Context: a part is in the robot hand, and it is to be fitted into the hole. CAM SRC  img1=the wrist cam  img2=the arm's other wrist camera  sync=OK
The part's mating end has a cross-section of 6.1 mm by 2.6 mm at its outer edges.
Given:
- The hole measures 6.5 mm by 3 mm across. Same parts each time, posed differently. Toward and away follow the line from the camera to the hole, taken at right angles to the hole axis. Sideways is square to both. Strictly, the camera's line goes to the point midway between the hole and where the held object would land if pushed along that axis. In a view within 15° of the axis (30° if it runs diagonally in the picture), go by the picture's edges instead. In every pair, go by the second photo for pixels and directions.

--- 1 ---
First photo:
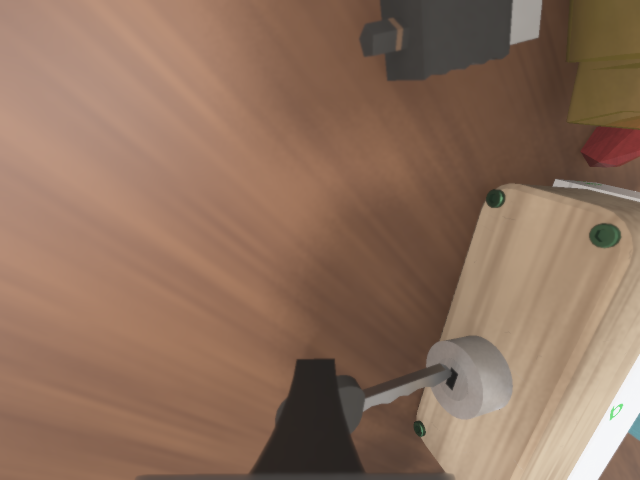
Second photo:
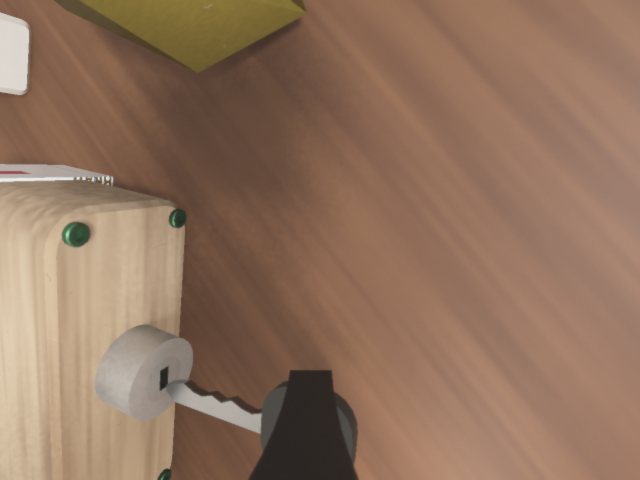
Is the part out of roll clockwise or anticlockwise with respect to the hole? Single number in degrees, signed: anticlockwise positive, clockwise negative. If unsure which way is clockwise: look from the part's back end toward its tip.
-4

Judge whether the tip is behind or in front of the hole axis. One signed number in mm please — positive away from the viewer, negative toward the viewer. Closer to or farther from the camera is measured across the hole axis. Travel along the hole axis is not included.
2.4

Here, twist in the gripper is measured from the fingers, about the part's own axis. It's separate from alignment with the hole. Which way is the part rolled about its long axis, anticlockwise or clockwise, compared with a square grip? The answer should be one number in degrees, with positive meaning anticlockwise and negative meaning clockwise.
-11

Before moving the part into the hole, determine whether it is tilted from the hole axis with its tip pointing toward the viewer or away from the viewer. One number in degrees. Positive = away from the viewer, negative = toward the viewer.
5
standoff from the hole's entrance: 1.3 mm

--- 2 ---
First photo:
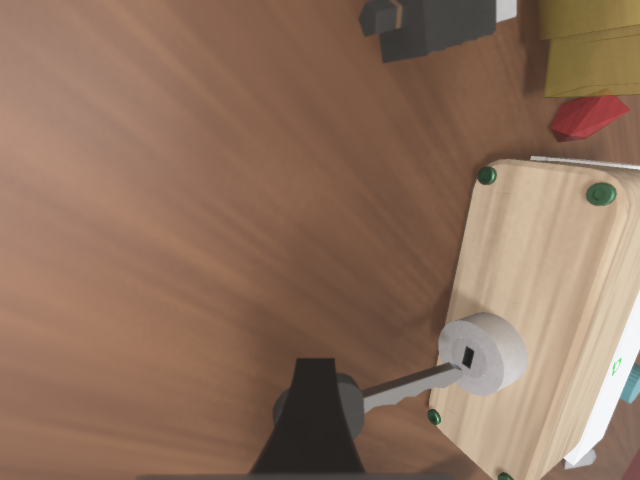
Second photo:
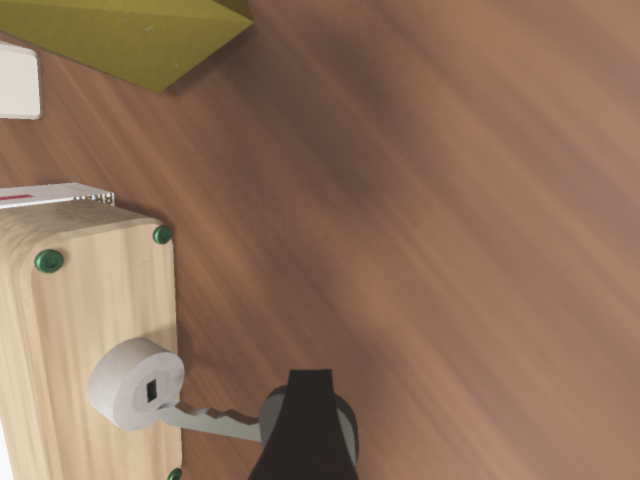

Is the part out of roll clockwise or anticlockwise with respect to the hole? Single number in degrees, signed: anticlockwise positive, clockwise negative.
0

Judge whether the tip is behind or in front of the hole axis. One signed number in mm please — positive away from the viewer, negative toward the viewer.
-1.5

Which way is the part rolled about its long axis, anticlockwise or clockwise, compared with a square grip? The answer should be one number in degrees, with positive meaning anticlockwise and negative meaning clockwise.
-3
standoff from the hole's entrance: 7.8 mm
